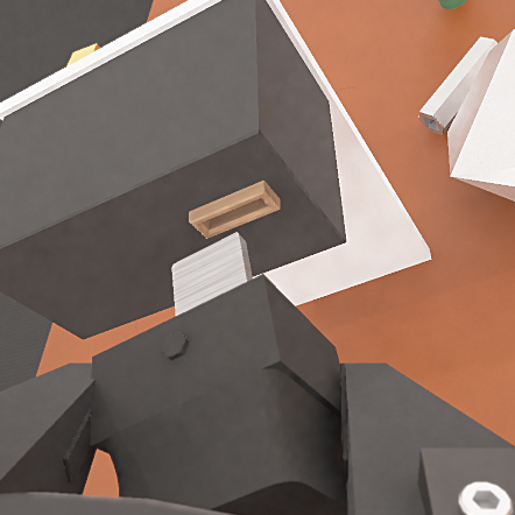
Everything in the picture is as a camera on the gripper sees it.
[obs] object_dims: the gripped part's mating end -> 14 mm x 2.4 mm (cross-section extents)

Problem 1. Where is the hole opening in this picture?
(234, 216)
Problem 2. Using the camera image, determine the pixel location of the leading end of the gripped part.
(208, 251)
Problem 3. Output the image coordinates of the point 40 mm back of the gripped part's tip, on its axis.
(235, 462)
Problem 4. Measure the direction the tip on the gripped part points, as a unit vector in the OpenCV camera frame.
[-0.21, -0.76, 0.61]
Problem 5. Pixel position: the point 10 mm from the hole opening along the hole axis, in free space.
(234, 255)
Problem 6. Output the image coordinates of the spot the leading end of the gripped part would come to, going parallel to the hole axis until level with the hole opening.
(210, 185)
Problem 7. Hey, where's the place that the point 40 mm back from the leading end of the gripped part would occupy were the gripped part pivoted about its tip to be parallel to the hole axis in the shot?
(200, 473)
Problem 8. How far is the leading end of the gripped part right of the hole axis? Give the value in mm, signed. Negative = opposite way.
-4.8
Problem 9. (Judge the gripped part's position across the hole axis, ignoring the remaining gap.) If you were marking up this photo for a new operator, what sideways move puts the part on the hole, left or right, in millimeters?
Right, 4.8 mm
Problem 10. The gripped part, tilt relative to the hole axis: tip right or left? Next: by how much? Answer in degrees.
Left, 6.9 degrees
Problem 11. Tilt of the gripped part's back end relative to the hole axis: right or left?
Right
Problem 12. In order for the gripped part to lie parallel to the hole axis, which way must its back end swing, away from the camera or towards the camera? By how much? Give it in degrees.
Away, 4.2 degrees
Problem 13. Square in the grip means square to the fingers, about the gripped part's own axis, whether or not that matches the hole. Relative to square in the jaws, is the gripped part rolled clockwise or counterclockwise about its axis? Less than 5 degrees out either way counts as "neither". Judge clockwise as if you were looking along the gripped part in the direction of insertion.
Counterclockwise
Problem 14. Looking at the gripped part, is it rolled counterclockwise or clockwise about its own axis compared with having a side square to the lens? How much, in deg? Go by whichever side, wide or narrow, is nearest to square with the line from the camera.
Counterclockwise, 28.7 degrees
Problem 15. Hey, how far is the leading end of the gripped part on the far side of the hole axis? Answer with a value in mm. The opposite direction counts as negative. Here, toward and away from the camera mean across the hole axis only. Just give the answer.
-8.8
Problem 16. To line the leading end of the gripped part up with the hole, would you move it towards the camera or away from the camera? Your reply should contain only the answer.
Away
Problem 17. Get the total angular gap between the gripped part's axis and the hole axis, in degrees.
8.1 degrees
